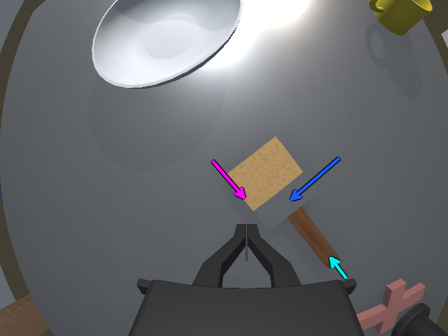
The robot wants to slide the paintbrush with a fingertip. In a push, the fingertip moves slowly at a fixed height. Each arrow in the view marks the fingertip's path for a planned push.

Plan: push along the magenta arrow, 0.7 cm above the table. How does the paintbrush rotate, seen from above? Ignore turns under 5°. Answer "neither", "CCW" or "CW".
CCW
